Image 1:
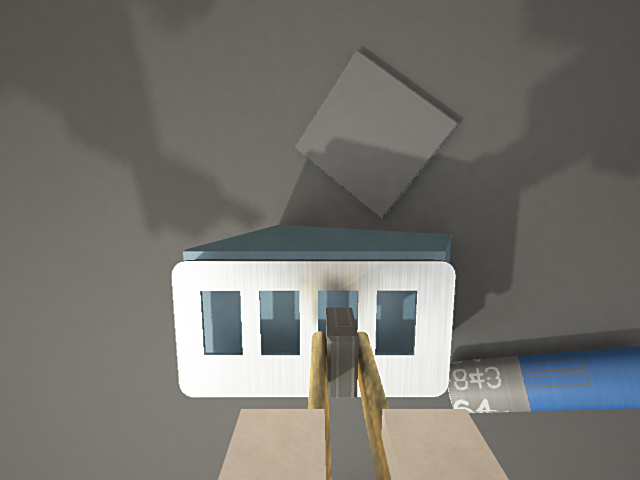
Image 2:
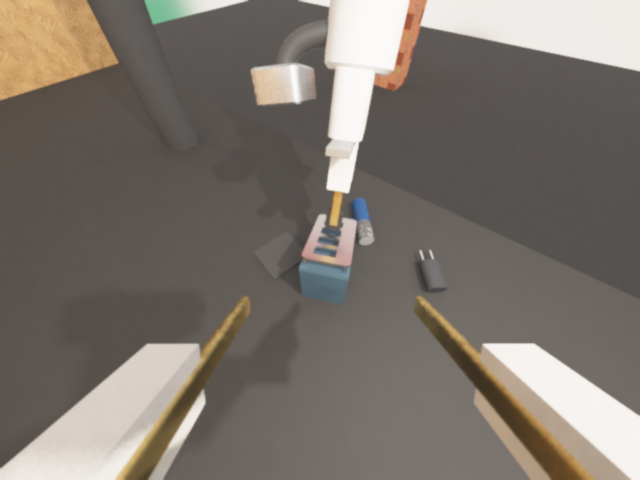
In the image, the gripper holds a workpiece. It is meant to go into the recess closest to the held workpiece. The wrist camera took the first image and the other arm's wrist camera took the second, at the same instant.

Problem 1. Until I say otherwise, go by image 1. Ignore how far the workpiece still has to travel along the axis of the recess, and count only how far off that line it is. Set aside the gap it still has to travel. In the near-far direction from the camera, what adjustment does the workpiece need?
Move it nearer the camera.

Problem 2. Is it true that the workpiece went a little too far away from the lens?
Yes
